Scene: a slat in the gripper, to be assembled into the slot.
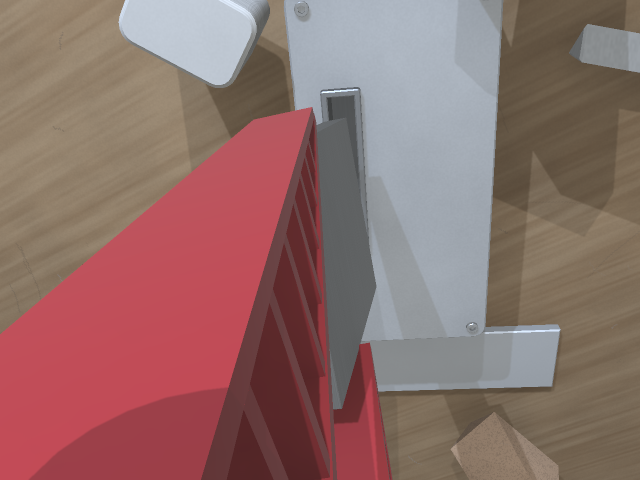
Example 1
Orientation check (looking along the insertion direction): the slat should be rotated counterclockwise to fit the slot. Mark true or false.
False
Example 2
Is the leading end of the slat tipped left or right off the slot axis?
right
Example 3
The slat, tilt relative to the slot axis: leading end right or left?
right
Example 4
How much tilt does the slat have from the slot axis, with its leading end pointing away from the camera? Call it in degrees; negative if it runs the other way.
+14
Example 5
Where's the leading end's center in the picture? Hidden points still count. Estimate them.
[351, 206]
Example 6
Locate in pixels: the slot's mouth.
[346, 177]
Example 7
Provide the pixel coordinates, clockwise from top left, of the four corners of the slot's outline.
[327, 98], [353, 96], [363, 247], [339, 248]
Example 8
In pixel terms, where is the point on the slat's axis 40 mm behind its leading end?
[329, 240]
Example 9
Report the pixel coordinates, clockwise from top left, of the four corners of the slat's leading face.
[324, 121], [346, 117], [376, 286], [356, 288]
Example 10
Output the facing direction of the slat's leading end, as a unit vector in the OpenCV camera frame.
[0.19, -0.27, 0.95]
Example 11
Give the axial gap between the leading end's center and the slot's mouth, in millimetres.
22.2 mm
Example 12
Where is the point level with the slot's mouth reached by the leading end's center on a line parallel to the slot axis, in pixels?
[350, 178]
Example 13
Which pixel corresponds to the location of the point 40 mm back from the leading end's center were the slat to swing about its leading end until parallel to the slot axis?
[352, 275]
